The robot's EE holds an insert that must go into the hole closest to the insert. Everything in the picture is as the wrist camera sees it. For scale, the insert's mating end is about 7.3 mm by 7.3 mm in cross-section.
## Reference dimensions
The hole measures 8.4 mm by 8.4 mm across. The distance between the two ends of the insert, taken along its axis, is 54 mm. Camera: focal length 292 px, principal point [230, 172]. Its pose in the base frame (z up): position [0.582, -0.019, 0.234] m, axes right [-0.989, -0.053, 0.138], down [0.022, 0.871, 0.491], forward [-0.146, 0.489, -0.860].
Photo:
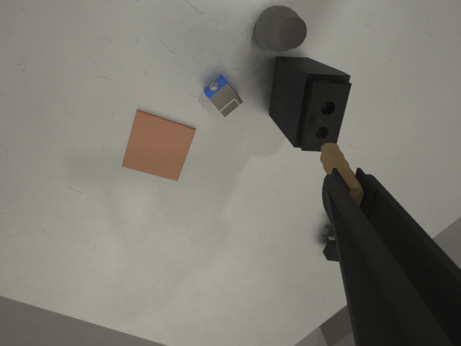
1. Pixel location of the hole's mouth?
[322, 133]
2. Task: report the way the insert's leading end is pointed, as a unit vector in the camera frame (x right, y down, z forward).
[0.07, -0.51, 0.86]
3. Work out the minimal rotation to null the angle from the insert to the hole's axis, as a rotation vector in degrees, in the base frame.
[2, -4, 0]
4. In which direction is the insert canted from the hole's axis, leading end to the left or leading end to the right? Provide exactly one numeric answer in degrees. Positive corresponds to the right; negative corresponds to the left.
4
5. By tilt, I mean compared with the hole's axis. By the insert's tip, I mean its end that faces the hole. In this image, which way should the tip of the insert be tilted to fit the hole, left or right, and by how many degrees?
Left, 4 degrees
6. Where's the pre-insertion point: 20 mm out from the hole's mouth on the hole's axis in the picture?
[331, 145]
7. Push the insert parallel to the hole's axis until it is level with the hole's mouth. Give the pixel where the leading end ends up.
[316, 134]
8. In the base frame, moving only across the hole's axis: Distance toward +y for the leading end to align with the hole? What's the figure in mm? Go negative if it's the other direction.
-1.0
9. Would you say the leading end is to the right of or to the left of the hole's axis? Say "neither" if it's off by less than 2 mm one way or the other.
Left
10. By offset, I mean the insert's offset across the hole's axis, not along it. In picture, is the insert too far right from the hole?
No
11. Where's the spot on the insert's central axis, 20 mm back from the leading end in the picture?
[334, 163]
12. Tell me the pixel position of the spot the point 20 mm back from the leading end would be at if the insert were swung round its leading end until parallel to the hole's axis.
[337, 163]
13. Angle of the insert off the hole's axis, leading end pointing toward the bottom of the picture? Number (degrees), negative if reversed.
-2
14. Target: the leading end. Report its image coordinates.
[326, 148]
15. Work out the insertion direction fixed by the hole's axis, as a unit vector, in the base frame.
[-0.13, 0.00, -0.99]
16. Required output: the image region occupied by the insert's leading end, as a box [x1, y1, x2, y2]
[320, 142, 333, 153]
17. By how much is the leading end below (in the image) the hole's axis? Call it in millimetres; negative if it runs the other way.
0.8
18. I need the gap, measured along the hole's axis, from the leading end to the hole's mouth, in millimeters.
23.0 mm
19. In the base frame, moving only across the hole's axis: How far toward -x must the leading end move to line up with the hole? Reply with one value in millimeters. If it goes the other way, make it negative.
3.5
